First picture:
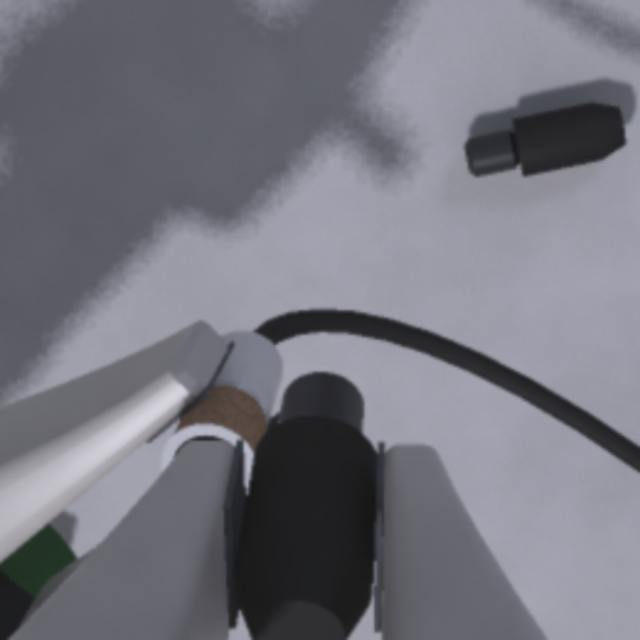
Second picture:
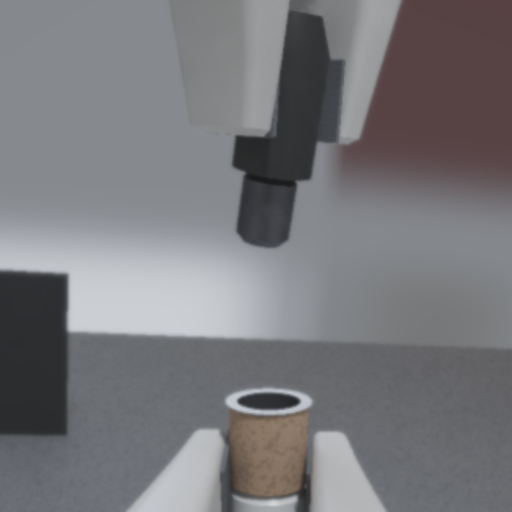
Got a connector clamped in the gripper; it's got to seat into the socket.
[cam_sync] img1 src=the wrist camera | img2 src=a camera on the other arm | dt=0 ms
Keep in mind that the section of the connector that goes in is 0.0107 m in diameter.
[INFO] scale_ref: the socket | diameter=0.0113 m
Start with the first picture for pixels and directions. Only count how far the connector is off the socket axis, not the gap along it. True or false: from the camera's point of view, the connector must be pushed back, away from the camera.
True
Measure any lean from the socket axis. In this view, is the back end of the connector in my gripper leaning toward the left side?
No
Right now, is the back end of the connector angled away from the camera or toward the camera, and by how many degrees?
Away from the camera, 9 degrees
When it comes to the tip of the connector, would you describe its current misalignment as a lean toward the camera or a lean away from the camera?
Toward
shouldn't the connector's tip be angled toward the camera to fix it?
no
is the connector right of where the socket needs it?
yes
